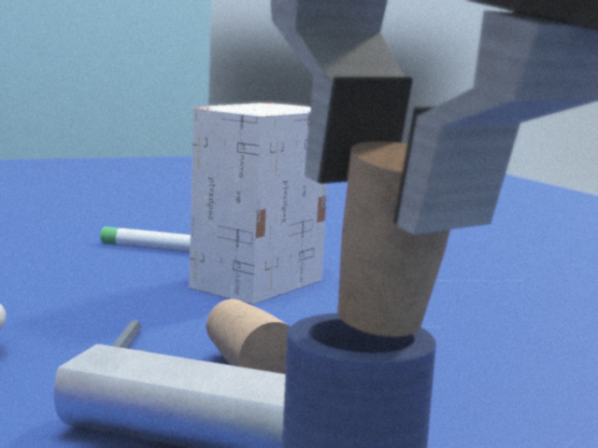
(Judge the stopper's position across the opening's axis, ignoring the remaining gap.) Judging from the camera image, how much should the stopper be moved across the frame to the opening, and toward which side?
4.0 mm toward the left

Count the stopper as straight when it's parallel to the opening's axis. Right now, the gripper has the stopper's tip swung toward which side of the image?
Left

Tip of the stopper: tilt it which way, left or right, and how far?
5.7° to the right

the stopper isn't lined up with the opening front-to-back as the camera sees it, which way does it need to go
forward, toward the camera

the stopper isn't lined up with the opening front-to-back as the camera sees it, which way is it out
back, away from the camera

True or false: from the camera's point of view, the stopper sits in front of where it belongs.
False

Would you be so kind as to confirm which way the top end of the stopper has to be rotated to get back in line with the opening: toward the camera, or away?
Away

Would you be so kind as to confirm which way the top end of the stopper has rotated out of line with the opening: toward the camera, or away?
Toward

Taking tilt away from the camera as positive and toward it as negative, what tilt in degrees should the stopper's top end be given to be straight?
+7.2°
